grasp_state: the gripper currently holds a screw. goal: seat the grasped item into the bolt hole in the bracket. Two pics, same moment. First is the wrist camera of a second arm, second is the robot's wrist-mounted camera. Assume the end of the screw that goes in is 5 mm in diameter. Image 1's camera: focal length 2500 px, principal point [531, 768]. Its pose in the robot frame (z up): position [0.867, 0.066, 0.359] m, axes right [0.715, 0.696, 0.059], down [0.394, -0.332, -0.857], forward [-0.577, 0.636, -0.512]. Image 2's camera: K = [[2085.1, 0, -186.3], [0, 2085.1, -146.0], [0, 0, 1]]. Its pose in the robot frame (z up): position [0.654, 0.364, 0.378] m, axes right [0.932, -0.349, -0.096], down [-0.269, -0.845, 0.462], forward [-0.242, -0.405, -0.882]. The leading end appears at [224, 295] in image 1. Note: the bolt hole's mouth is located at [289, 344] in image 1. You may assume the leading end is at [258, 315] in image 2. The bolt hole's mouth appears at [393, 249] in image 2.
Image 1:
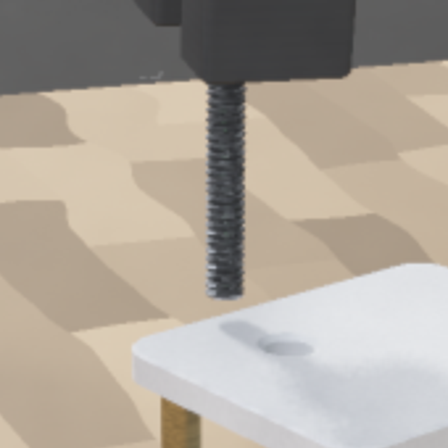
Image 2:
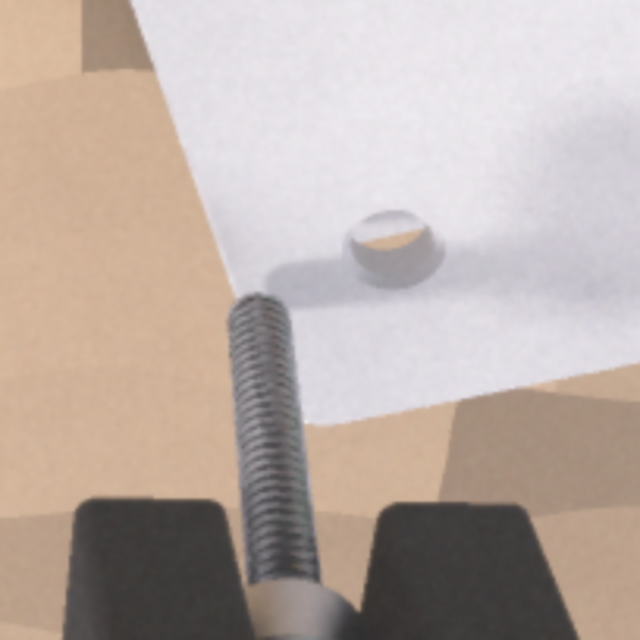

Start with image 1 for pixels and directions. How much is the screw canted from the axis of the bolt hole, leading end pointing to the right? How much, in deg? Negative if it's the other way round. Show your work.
Leading end at [224, 295]
20 mm back along its center line: [225, 134]
If it were straight, that would be at [224, 136]
The difference has a component of 1.8 px to the right
At about 8.39 px/mm, that's 1.8 / 8.39 = 0.2 mm
Its rear end leans asin(0.2 / 20) = 1° that way, so its leading end points to the left
=> -1

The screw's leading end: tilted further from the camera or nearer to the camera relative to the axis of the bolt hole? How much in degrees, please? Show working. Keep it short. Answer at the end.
Leading end at [224, 295]
20 mm back along its center line: [225, 134]
If it were straight, that would be at [224, 136]
The difference has a component of 1.9 px further from the camera
At about 2.49 px/mm, that's 1.9 / 2.49 = 0.8 mm
Its rear end leans asin(0.8 / 20) = 2° that way, so its leading end points nearer to the camera
=> Nearer, 2°

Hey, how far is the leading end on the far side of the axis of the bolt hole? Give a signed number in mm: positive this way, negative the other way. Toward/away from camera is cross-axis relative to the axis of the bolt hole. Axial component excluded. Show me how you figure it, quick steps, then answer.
Image 1: leading end at [224, 295], bolt hole at [289, 344]
Image 2: leading end at [258, 315], bolt hole at [393, 249]
Let g be the gap along the axis, d the offset away from image 1's camera, and s the offset to the right in image 1
s ≈ -7.9 mm
In image 1 it looks 5.8 mm out along the axis: 0.93 g + 0.36 d = 5.8
In image 2 it looks -11.1 mm across the axis (right is positive): -0.79 d + 0.61 s = -11.1
Solving: g = 3.2 mm, d = 8.0 mm
=> 8.0

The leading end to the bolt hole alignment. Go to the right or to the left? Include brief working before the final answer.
Leading end at [224, 295], bolt hole at [289, 344]
Gap along the axis ≈ 3.2 mm
Pushed straight in, it lands at [224, 319]
Its miss has a component of 64.4 px to the left
Scale that way ≈ 8.14 px/mm
Offset = 64.4 / 8.14 = 7.9 mm
=> Right
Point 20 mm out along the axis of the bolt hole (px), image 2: [436, 431]
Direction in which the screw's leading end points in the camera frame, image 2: [0.13, -0.44, 0.89]
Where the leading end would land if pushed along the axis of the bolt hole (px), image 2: [254, 289]

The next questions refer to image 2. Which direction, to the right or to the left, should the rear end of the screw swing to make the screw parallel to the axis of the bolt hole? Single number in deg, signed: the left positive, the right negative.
-1

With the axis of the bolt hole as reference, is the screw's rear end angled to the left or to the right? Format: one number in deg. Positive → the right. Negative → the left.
-1
